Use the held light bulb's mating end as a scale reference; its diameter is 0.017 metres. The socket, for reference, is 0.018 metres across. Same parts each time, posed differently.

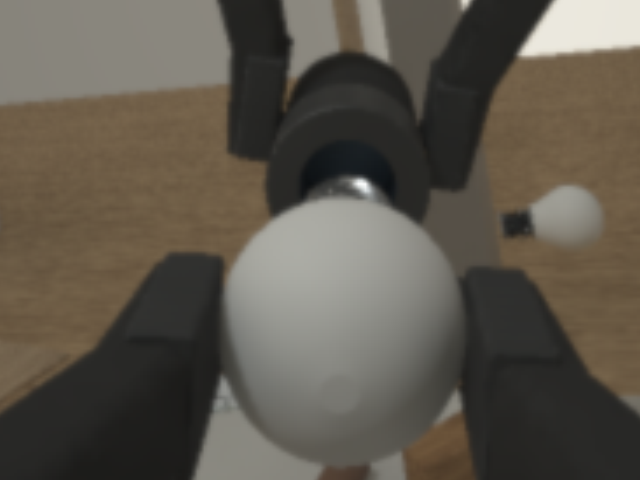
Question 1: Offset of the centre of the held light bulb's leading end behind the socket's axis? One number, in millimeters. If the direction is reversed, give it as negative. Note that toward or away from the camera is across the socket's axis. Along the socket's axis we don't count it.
+2.6
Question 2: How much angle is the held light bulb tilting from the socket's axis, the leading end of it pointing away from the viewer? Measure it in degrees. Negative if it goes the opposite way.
0
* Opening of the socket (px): (347, 187)
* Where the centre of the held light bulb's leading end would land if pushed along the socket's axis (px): (346, 201)

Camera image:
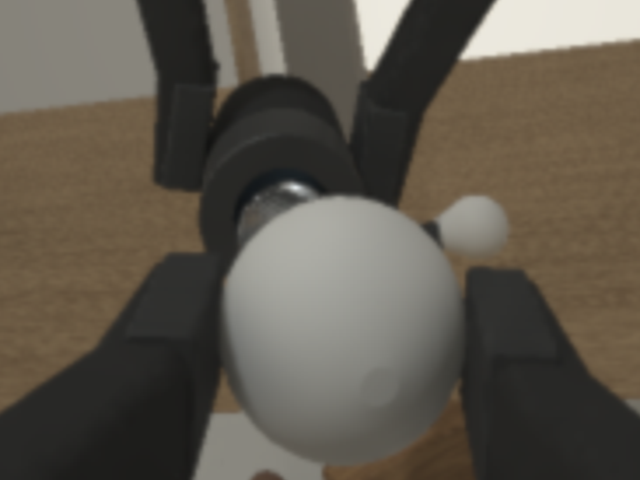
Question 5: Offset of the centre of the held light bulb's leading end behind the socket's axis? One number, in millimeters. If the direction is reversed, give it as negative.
-0.5
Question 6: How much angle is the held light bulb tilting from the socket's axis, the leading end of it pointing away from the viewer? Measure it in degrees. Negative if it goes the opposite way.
0
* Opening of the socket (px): (283, 216)
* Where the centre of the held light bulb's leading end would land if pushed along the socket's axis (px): (282, 214)
